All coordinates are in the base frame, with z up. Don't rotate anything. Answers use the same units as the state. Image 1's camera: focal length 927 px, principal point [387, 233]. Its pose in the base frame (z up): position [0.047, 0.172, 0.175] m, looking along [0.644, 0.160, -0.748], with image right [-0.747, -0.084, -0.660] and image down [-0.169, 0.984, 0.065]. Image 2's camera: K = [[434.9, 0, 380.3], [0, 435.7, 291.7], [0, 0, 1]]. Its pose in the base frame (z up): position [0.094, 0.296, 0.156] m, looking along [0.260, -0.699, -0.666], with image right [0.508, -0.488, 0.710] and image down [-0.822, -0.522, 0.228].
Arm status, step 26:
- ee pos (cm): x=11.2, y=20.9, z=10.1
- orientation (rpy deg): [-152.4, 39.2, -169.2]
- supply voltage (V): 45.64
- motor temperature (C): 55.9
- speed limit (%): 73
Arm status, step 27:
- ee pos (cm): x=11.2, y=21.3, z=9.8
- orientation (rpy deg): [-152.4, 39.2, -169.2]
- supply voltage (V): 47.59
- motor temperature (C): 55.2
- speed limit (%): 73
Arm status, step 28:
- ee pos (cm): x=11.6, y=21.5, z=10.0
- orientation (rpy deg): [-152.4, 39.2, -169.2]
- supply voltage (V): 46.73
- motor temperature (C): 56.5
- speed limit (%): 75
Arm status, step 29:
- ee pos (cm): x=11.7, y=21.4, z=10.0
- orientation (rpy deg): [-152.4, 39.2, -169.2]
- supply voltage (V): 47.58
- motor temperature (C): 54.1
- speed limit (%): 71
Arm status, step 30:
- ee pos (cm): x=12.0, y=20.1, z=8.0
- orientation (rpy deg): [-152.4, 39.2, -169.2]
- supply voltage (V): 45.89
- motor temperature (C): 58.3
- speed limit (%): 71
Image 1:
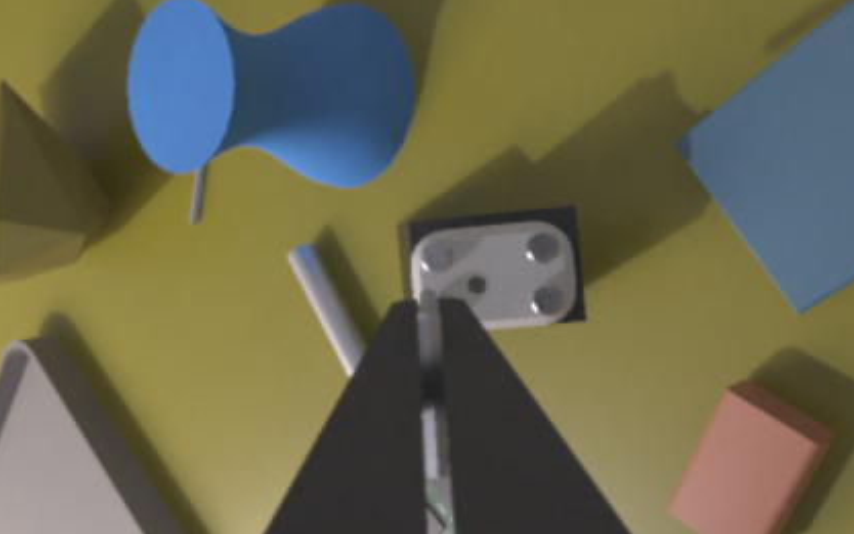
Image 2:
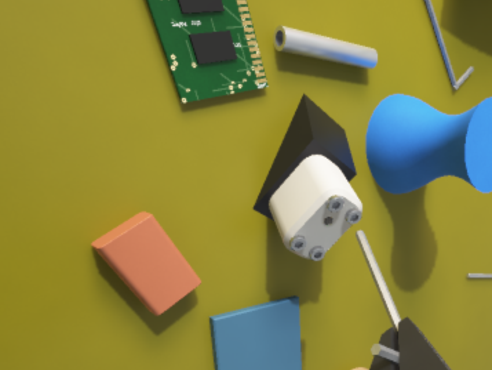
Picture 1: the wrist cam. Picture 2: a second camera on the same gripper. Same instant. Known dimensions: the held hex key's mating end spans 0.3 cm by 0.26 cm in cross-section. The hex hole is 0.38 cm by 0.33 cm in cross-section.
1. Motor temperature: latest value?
58.3 C
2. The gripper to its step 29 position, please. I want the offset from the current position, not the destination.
x=-0.3, y=1.3, z=2.0
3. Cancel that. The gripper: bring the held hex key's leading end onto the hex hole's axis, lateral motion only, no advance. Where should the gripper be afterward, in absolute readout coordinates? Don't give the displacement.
x=11.4, y=19.9, z=7.6
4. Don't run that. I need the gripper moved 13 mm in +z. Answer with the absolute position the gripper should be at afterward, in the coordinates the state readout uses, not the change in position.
x=12.0, y=20.1, z=9.3
